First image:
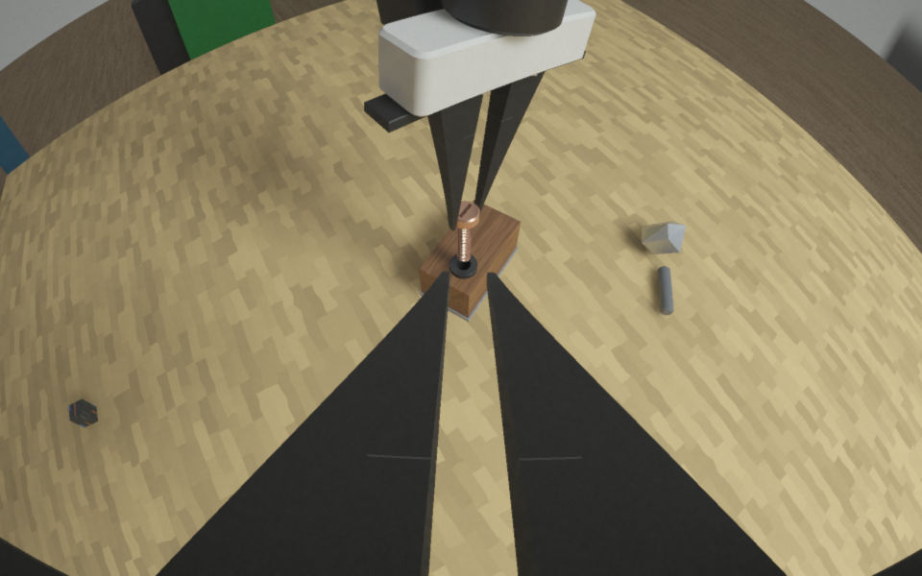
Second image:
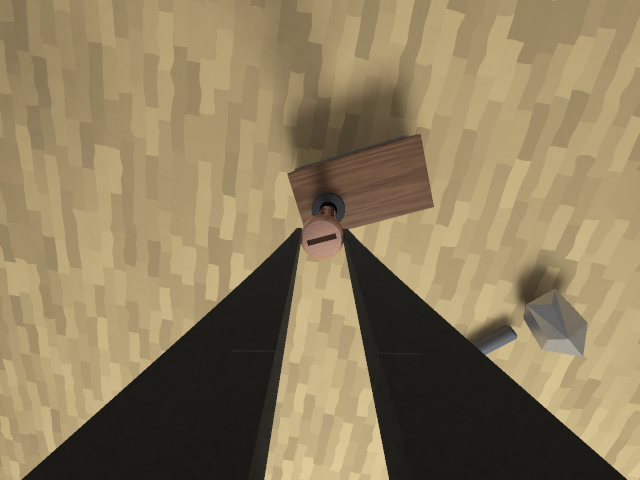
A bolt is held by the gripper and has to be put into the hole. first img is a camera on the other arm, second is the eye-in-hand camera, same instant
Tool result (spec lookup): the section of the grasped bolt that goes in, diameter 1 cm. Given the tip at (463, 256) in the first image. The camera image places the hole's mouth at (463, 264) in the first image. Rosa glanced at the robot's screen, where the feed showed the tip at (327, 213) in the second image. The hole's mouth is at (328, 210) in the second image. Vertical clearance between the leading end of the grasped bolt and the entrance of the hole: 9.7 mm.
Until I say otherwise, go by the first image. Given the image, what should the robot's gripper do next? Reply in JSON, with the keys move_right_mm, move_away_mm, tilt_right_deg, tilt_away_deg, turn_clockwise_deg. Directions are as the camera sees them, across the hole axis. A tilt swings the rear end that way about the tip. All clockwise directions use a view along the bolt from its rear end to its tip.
{"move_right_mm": -0.1, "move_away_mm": -0.1, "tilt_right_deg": 0, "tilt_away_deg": 0, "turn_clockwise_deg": 0}
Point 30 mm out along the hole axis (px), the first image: (464, 240)
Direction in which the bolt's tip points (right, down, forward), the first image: [-0.02, 0.50, 0.86]
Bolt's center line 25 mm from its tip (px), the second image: (325, 223)
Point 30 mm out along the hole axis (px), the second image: (325, 221)
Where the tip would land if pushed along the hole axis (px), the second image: (328, 210)
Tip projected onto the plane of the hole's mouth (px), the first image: (463, 263)
